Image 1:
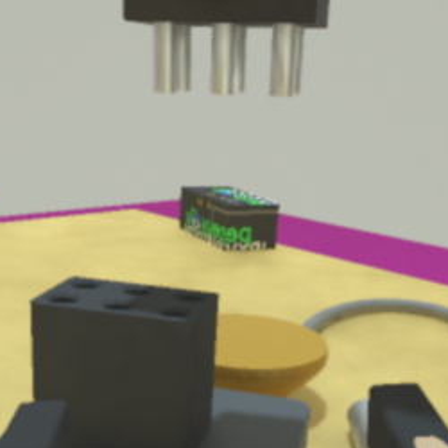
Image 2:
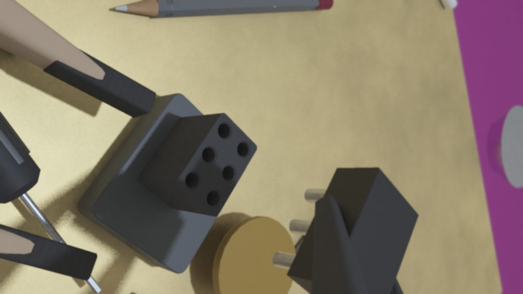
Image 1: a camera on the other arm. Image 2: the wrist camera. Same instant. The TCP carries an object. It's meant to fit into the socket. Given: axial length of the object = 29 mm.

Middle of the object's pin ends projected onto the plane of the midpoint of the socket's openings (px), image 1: (216, 285)
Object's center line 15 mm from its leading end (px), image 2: (340, 240)
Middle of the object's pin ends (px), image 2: (304, 235)
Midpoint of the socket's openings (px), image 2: (219, 164)
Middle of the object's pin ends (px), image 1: (228, 93)
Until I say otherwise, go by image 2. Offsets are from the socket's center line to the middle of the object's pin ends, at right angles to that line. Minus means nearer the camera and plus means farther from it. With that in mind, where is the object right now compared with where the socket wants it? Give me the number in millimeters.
+8.1 mm
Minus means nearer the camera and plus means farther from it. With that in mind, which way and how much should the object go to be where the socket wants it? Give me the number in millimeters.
-8.1 mm
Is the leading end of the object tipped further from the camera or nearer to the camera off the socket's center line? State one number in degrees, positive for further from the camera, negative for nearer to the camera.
1
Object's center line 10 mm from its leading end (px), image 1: (229, 41)
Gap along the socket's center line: 41.5 mm
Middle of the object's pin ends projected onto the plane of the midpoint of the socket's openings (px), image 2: (229, 221)
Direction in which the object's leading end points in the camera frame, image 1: [-0.02, 0.93, 0.37]
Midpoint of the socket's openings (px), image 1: (128, 297)
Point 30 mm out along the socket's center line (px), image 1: (130, 150)
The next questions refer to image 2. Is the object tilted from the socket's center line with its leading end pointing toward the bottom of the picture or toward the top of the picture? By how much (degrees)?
2 degrees down
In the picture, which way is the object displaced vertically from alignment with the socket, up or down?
Down
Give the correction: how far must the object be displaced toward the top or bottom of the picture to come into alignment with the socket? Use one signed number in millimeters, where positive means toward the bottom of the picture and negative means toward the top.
-21.8 mm
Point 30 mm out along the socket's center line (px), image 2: (270, 166)
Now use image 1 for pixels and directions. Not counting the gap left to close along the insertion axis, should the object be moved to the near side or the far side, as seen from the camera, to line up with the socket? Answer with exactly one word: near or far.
near
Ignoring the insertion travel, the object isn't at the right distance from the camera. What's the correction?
Bring it closer to the camera.
